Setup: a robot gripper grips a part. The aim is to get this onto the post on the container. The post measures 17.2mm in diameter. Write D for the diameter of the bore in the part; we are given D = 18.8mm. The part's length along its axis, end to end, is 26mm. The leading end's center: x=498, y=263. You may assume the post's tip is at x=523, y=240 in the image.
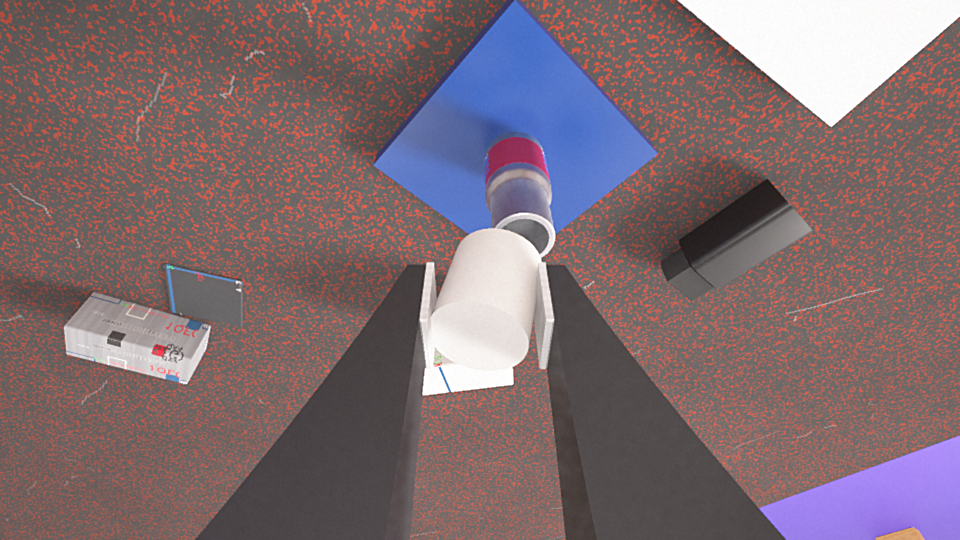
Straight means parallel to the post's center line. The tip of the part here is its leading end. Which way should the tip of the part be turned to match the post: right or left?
Left
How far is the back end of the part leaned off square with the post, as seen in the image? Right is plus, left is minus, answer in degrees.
-11.8°
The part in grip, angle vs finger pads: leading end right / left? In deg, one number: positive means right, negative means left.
11.9
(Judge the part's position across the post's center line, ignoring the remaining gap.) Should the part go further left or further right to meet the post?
right
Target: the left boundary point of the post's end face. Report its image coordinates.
x=491, y=242
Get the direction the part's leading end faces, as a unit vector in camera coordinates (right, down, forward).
[0.21, -0.65, 0.73]
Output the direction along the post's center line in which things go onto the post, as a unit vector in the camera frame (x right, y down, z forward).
[0.00, -0.66, 0.75]
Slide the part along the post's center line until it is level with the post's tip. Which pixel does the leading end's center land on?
x=497, y=241
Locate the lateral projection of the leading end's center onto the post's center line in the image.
x=525, y=262
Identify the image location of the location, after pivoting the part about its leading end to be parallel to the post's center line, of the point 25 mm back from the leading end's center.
x=501, y=338
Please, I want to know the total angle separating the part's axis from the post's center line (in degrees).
11.9 deg
